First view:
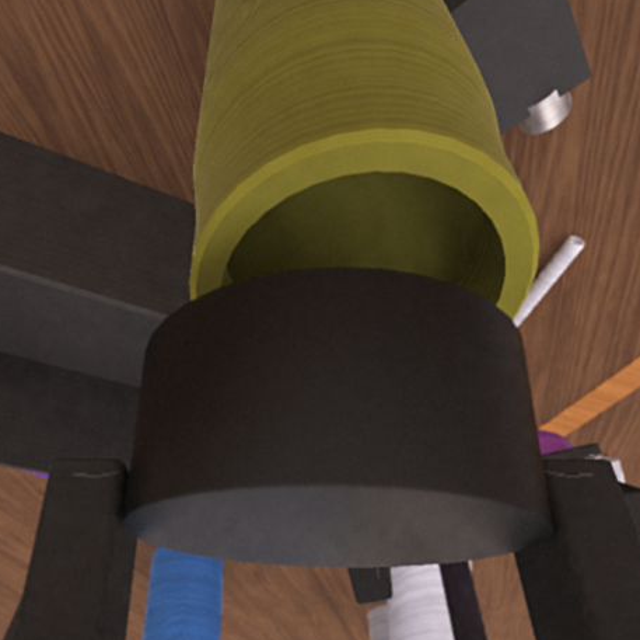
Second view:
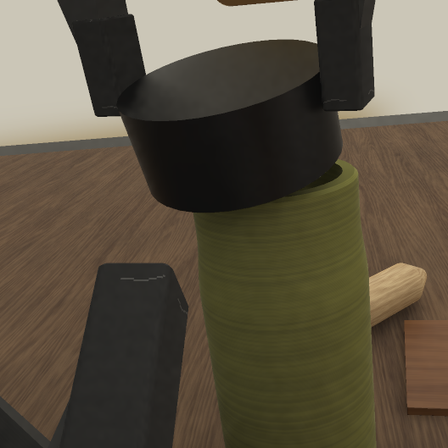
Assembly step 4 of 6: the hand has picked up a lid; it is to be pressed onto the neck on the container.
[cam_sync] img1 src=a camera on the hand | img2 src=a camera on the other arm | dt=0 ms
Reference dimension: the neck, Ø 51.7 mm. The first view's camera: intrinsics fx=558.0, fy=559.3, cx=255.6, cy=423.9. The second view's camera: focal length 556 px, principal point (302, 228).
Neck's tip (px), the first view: (358, 303)
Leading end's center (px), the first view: (326, 379)
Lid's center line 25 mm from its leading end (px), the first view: (327, 537)
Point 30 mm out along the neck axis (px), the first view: (383, 472)
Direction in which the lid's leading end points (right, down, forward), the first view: [0.04, -0.93, 0.37]
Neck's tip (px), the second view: (273, 174)
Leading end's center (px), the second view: (245, 159)
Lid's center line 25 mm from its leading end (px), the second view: (222, 76)
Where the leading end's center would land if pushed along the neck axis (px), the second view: (248, 183)
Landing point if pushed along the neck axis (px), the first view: (323, 346)
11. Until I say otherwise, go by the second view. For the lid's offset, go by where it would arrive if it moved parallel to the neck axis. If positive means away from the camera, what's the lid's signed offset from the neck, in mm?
-6.6 mm
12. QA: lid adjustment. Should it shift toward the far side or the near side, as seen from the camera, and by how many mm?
Far side, 6.6 mm
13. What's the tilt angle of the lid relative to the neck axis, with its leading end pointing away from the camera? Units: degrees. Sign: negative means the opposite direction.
12
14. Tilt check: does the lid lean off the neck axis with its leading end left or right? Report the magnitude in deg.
Right, 7°
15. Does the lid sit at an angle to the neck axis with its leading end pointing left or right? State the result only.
Right
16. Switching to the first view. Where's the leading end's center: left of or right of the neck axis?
Left
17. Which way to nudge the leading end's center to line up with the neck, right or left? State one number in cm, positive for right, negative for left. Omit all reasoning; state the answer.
0.62
